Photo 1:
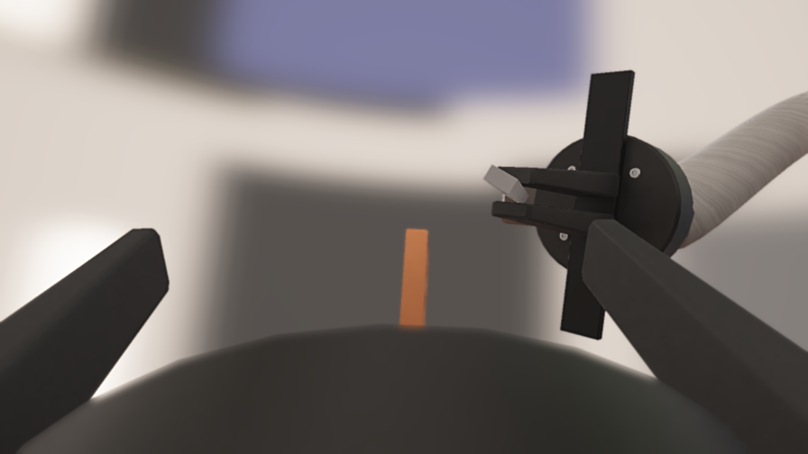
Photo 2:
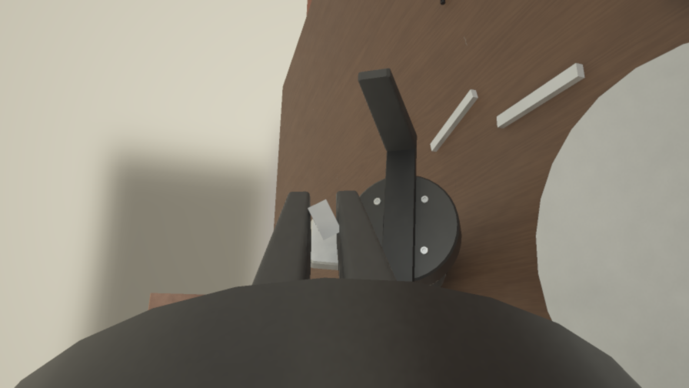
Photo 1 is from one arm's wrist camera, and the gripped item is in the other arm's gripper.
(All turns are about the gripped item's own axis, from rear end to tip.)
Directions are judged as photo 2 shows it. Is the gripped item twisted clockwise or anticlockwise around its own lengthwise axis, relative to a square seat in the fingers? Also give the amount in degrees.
anticlockwise, 25°
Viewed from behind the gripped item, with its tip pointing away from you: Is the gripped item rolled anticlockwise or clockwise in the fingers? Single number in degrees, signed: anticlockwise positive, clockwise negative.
25
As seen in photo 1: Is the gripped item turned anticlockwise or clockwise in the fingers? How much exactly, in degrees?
clockwise, 25°
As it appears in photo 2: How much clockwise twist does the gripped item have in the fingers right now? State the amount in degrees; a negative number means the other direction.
-25
